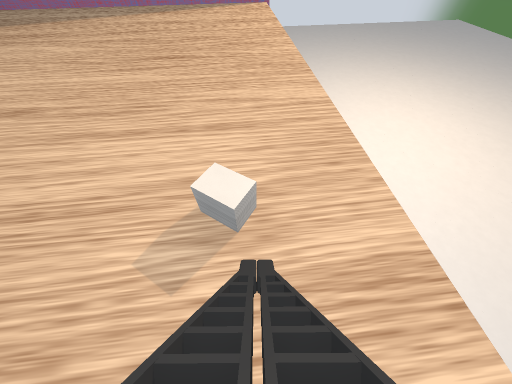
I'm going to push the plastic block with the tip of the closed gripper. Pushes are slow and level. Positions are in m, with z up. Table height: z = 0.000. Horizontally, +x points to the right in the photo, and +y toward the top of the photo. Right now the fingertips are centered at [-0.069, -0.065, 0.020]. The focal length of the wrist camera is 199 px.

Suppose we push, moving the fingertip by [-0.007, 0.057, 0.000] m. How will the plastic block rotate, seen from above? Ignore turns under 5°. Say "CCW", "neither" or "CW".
CCW

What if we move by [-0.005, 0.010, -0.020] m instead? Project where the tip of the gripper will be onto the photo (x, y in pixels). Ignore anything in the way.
[250, 261]

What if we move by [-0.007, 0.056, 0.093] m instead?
[239, 73]
